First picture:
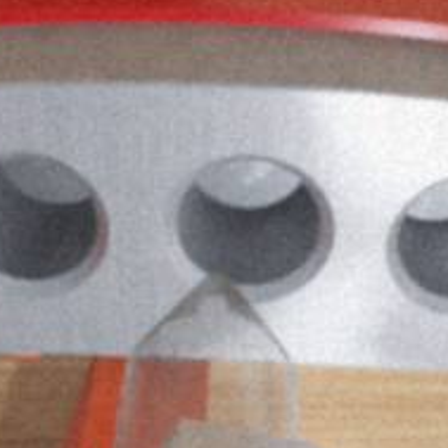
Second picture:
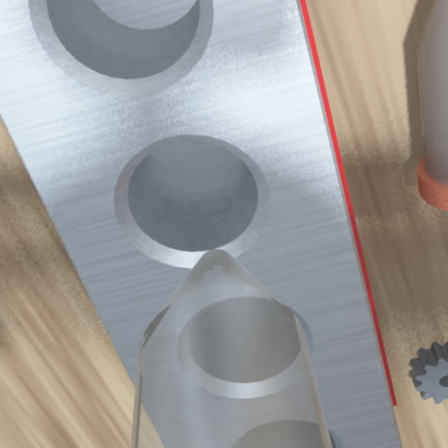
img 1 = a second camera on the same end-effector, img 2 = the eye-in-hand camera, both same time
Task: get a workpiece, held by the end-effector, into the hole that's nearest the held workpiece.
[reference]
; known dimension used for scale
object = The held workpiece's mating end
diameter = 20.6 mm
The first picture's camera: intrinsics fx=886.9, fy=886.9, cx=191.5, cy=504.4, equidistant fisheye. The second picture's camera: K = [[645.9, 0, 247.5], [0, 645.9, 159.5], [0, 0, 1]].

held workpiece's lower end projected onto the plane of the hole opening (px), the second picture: [216, 222]
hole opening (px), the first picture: [248, 232]
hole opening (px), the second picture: [192, 205]
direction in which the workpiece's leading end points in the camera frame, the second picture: [-0.09, -0.46, 0.88]

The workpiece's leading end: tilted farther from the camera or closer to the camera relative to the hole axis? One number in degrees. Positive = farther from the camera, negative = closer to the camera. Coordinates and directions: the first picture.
-3

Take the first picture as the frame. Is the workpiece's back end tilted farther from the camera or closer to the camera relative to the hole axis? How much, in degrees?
farther, 3°
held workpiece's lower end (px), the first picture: [216, 289]
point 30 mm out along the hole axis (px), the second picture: [183, 339]
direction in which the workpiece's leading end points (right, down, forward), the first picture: [0.06, -0.77, 0.63]
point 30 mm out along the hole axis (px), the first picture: [249, 362]

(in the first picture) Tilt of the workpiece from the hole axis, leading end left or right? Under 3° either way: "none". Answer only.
none

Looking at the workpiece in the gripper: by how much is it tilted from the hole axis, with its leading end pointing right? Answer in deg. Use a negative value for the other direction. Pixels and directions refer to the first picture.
1
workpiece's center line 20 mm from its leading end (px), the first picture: [210, 390]
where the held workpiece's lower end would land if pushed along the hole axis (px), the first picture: [218, 247]

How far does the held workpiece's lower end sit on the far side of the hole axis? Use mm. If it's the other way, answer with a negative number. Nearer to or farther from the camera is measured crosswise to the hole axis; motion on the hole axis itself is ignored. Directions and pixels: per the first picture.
2.7

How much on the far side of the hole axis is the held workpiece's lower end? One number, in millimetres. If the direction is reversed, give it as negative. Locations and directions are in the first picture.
2.7
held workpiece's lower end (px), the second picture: [216, 263]
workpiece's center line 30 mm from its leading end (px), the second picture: [229, 434]
